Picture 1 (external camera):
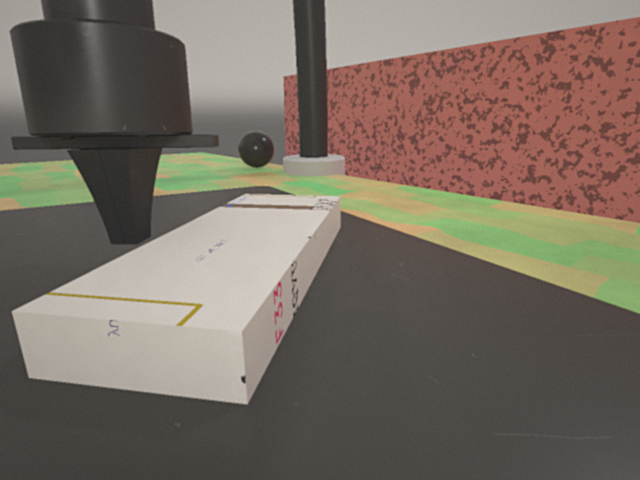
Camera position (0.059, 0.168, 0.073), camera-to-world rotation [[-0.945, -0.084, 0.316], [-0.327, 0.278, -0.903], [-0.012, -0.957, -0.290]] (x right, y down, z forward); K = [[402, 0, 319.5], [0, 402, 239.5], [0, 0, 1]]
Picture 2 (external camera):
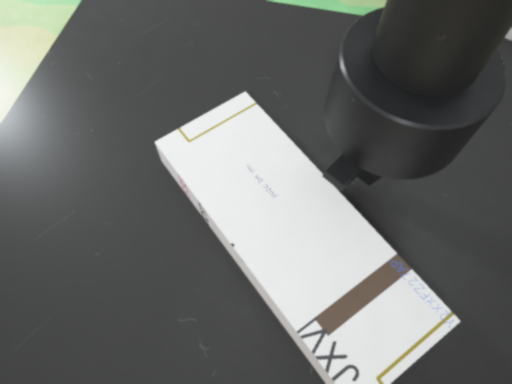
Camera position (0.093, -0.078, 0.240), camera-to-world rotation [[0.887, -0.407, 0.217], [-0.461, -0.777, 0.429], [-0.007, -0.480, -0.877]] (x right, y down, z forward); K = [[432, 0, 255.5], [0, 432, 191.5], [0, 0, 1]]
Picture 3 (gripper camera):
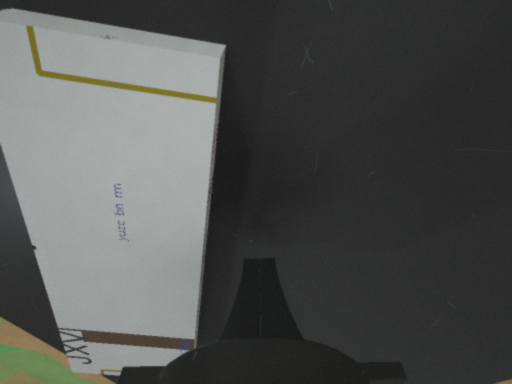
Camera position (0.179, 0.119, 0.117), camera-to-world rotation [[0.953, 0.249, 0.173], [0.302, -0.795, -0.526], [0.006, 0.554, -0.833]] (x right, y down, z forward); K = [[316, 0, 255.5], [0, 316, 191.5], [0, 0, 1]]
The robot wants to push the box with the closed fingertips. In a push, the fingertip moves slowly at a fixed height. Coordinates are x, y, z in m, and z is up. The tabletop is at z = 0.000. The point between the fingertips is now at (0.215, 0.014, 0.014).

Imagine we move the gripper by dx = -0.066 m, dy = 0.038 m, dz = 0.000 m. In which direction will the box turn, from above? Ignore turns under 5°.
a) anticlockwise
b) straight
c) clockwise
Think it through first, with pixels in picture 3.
The push goes from (259, 267) to (119, 162).
In picture 3, it goes mostly left.
The center of mass is at (128, 251). Projected to the push's height, it's at (126, 255).
The push's line passes above the center of mass.
Pushing left, above the center of mass, turns it counterclockwise.
Answer: a
